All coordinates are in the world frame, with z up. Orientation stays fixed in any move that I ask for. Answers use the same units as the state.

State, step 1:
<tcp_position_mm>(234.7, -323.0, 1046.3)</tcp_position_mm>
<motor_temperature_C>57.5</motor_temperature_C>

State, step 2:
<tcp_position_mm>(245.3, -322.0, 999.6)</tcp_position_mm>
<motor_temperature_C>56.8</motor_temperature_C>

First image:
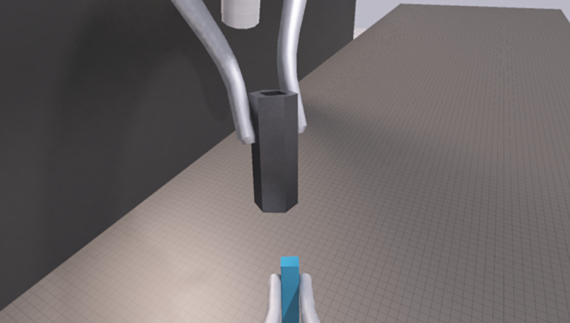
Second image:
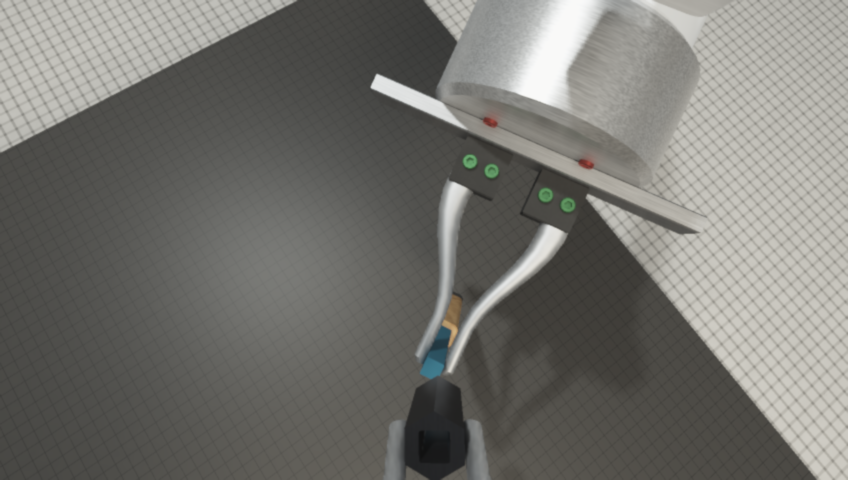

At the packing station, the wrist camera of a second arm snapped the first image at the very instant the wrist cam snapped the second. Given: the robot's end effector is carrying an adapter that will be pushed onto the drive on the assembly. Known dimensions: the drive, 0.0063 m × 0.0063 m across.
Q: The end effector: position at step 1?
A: (234.7, -323.0, 1046.3)
